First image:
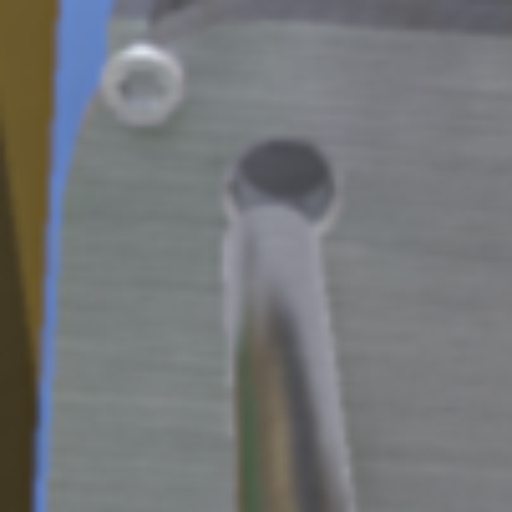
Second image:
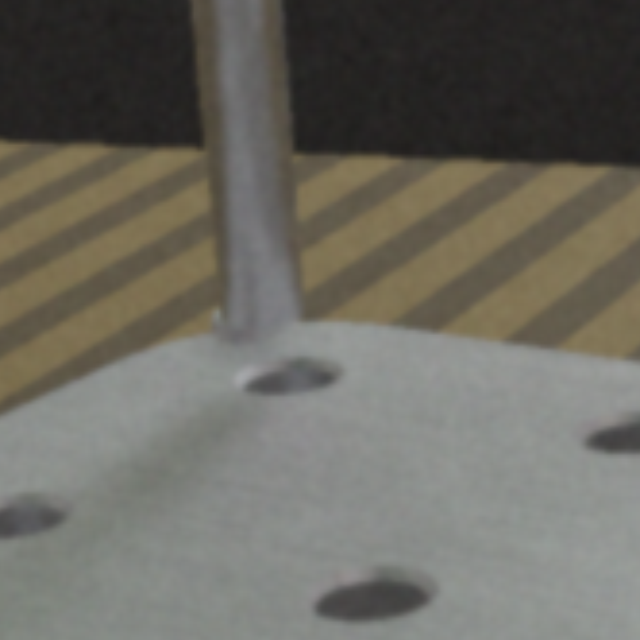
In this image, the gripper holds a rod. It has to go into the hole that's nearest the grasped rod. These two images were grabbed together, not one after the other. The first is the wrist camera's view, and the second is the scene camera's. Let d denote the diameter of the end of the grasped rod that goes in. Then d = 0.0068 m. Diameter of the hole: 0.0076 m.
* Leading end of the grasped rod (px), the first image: (270, 247)
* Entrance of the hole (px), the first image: (282, 191)
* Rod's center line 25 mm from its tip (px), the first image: (289, 453)
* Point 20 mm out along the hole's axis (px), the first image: (272, 316)
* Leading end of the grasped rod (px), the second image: (262, 312)
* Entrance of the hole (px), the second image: (289, 376)
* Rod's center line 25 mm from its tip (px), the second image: (237, 9)
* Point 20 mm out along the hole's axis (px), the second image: (264, 132)
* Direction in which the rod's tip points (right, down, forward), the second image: [0.08, 0.92, 0.39]
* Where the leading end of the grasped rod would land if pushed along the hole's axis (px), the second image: (270, 382)
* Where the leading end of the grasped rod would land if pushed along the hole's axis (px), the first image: (273, 214)
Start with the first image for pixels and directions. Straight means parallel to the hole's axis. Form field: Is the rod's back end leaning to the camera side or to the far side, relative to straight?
The back end leans 4° to the far side.
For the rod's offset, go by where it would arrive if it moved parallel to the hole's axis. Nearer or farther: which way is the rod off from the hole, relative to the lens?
Farther
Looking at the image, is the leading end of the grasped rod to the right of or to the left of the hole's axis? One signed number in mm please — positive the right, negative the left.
-0.5
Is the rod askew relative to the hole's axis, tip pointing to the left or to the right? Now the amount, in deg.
Left, 5°
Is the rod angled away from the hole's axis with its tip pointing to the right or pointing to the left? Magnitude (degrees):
Left, 5°
